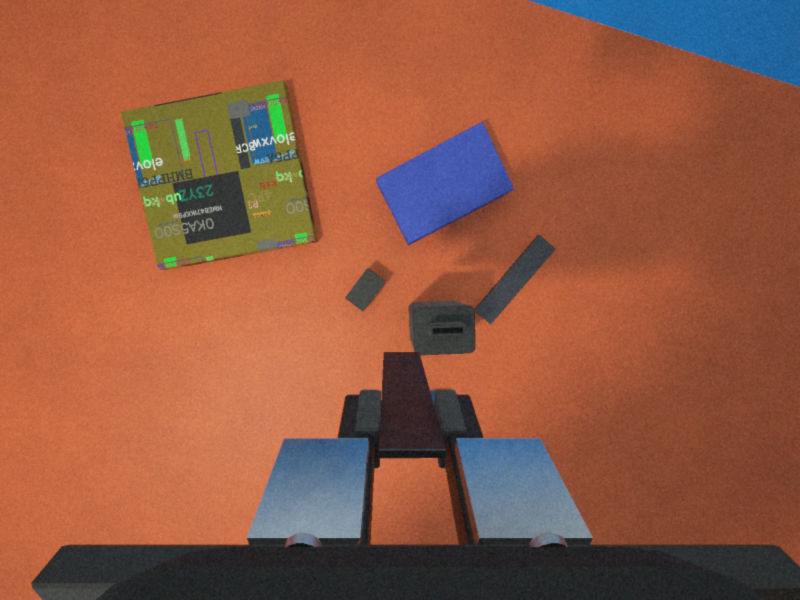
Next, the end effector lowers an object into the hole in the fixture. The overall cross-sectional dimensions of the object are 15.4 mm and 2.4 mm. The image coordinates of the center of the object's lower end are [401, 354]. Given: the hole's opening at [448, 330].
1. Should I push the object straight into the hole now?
No. Tilt the object's back end 6° toward the top of the picture, pivoting on its tip. Roll it 2° anticlockwise, as seen from its back end. Move the object 26.2 mm to the right and 5.0 mm toward the top of the picture. Then slide it straight in.
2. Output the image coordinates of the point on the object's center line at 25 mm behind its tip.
[404, 378]
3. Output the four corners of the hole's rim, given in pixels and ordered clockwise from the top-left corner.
[433, 328], [462, 327], [463, 332], [433, 333]
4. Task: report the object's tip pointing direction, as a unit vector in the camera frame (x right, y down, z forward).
[-0.01, -0.19, 0.98]
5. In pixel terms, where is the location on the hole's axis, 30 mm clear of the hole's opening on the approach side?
[460, 341]
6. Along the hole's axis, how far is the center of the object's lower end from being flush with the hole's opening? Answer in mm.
Hard to tell when looking along the axis: probably 21 to 39 mm. A look from the side would settle it.
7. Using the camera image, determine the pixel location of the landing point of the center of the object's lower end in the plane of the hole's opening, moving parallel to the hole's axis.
[399, 339]
